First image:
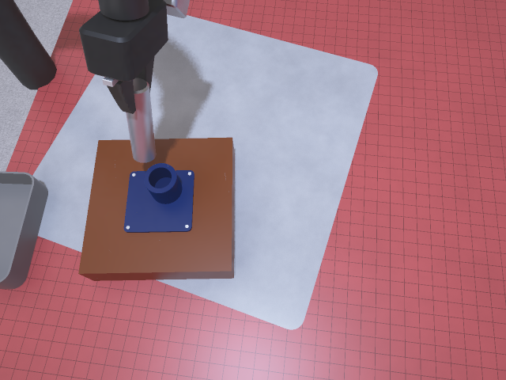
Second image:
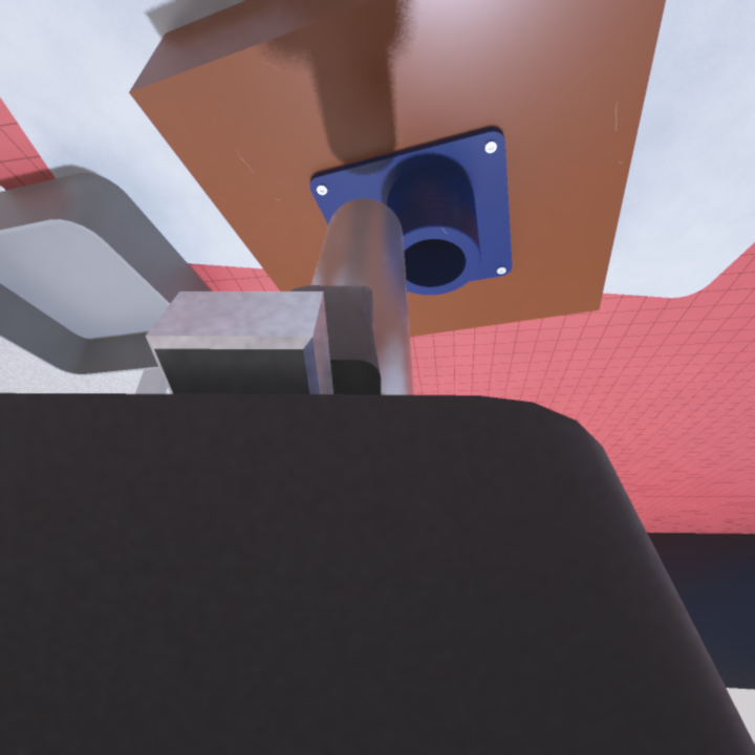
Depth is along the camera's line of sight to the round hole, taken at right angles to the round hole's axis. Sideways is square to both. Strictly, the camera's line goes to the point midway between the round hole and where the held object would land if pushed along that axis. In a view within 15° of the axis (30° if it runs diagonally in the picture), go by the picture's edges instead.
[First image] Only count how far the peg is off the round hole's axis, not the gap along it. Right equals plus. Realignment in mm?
3.3 mm

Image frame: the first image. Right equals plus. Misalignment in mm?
-3.3 mm

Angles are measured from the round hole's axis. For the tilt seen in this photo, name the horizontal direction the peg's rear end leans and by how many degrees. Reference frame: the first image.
Right, 16°

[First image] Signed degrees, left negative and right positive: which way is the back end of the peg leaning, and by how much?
+16°

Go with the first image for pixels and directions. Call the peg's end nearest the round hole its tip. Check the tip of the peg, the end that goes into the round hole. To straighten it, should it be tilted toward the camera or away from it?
Away from it

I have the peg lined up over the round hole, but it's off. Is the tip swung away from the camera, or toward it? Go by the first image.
Toward the camera.

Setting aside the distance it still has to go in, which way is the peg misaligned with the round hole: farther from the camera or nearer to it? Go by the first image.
Farther

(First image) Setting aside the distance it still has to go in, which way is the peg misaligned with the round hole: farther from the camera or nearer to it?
Farther
